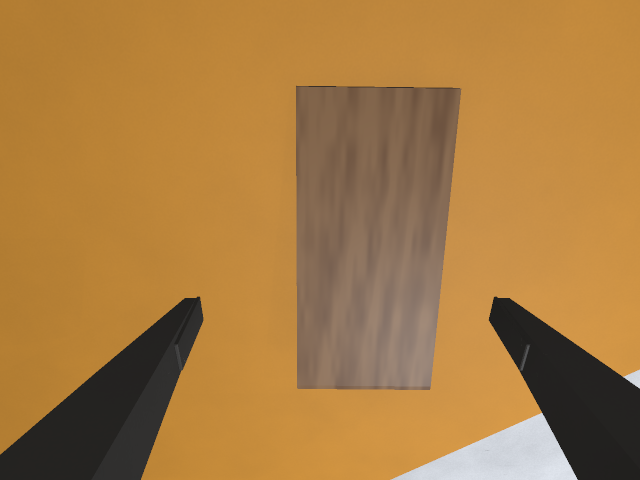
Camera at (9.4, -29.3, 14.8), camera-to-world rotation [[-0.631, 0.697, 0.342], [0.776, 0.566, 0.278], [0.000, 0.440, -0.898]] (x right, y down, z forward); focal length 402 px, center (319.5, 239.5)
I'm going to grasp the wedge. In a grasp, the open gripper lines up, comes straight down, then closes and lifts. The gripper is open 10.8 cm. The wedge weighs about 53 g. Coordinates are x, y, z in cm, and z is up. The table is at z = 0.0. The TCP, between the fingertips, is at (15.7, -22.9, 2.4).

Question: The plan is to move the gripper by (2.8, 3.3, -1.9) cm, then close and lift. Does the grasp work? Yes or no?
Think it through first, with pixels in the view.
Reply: Open fingertips: (242, 359) and (475, 359)
Their height above the table: 0.5 cm
Way in: clear.
The fingers overlap it by 1.8 cm from their tips.
Width at the pads: 5.5 cm
Once gripped, the pads press on it head-on.
Weight: about 53 g
Center of mass: (366, 281), 4.3 cm horizontally from the middle of where it's gripped
The pads can hold that.
Answer: Yes
